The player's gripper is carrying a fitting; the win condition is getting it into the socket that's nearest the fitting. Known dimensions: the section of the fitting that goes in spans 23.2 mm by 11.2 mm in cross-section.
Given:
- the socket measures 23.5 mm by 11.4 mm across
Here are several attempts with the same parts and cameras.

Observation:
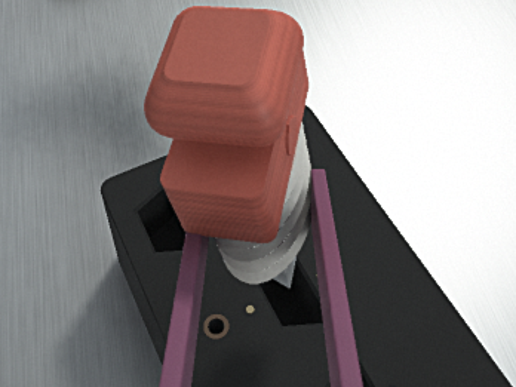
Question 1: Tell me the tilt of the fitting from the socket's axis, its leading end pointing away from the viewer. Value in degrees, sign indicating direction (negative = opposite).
4.3
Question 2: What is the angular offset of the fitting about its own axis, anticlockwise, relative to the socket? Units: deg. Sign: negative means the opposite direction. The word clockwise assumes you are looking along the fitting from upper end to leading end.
-39.6

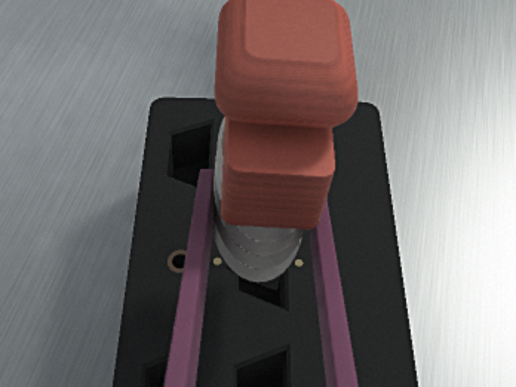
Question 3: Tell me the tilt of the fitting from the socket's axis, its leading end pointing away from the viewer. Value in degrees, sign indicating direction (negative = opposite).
-0.5
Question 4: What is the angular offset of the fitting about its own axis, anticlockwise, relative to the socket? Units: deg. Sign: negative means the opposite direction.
0.0
